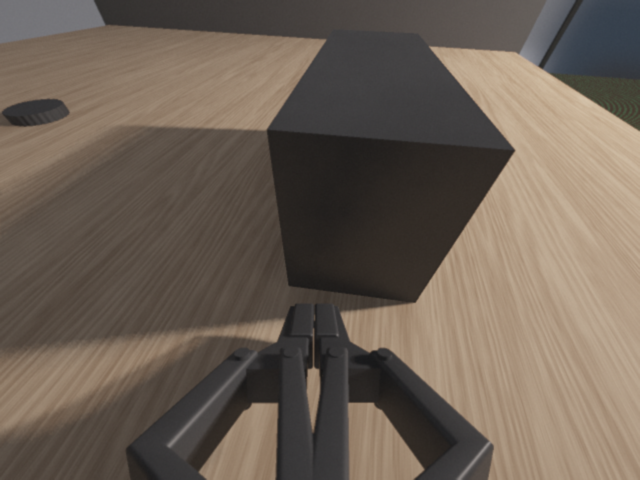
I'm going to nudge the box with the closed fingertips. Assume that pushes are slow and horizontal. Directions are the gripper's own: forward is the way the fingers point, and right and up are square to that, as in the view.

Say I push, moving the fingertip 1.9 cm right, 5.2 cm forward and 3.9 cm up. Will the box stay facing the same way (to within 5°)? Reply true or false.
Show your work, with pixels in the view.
The push goes from (314, 317) to (343, 223).
In the view, it goes mostly up.
The center of mass is at (365, 135). Projected to the push's height, it's at (359, 172).
The push's line passes through the center of mass.
Pushing up, through the center of mass, slides it with almost no turn.
Answer: true

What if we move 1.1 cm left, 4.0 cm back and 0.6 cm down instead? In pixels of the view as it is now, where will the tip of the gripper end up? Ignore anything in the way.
(278, 400)
